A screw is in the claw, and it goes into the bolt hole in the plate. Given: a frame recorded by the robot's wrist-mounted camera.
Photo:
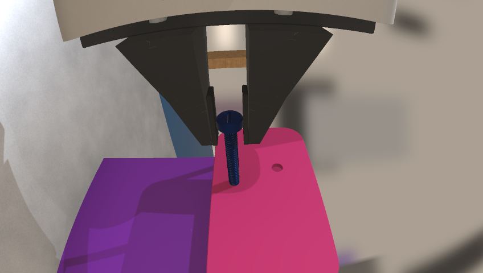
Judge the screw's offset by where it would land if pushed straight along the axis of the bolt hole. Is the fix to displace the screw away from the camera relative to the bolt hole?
Yes

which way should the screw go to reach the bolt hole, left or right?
right
